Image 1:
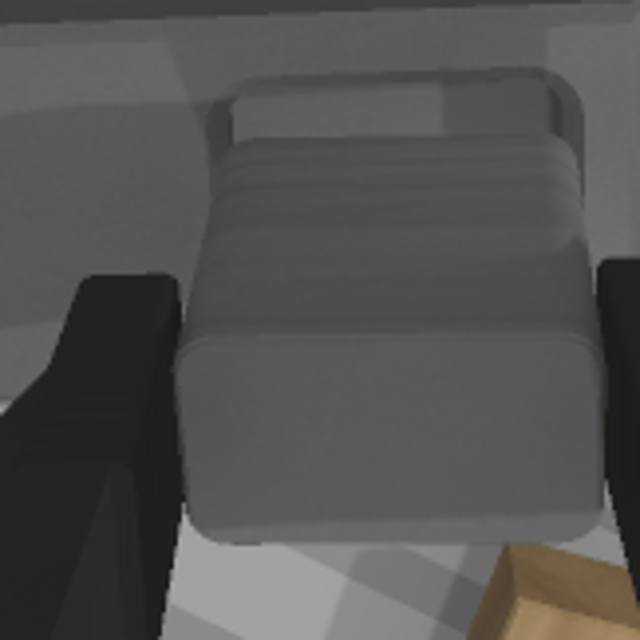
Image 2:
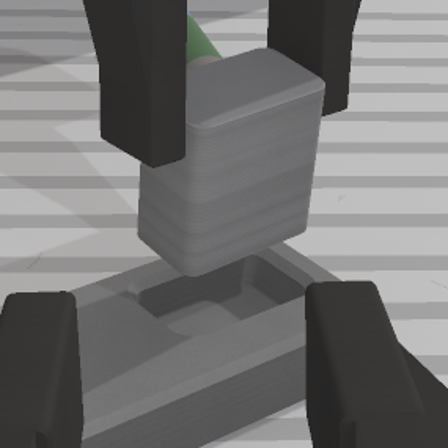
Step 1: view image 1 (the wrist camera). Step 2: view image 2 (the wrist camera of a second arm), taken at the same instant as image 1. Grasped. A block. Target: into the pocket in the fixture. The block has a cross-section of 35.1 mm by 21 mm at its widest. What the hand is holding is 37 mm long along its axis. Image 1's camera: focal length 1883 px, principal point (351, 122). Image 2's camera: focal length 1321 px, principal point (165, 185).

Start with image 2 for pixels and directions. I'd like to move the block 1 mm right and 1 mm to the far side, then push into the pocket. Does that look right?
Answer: Not yet. That move goes the wrong way. Tilt the block's back end 5 degrees to the far side, pivoting on its leading end. Move the block 1 mm right and 1 mm to the near side. Then push it straight in.
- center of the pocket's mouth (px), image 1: (396, 185)
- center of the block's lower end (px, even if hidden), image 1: (400, 227)
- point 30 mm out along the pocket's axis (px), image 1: (403, 309)
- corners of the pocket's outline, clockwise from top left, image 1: (222, 95), (565, 82), (565, 272), (235, 284)
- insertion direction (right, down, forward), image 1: [0.00, -0.35, 0.94]
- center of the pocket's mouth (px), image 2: (222, 286)
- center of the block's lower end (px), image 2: (222, 231)
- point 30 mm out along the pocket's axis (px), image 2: (229, 168)
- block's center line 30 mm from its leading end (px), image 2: (233, 115)
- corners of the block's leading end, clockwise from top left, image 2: (133, 233), (253, 188), (309, 230), (188, 280)
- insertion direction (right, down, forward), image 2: [-0.04, 0.88, 0.47]
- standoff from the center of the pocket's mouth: 14 mm
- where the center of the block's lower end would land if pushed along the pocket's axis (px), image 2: (219, 284)
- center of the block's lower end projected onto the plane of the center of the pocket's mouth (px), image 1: (397, 175)
